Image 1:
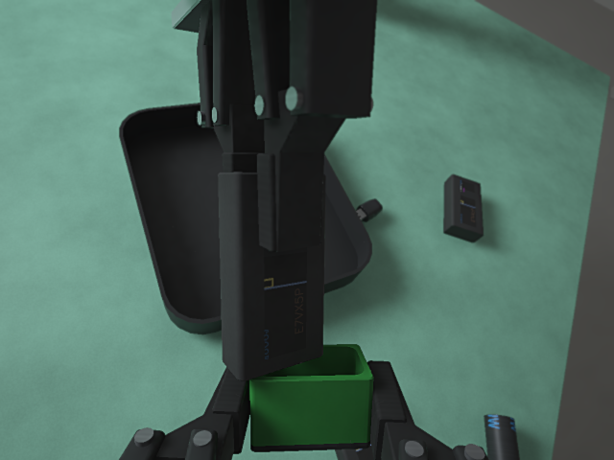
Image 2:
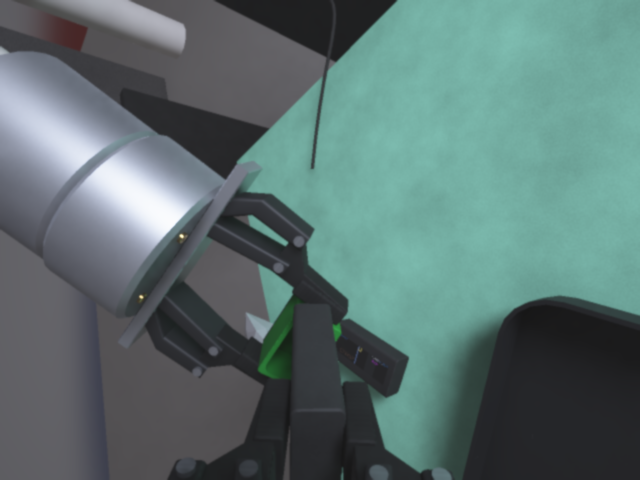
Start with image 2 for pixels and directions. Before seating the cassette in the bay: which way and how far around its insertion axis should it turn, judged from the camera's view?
clockwise 30°
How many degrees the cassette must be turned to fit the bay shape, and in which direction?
30° clockwise
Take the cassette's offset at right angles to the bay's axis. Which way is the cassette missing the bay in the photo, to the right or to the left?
It's missing it to the right.
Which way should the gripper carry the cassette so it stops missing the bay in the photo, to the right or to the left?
It should carry it to the left.
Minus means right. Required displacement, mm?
5.4 mm
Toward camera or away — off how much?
10.7 mm toward the camera.
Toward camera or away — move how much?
10.7 mm away from the camera.
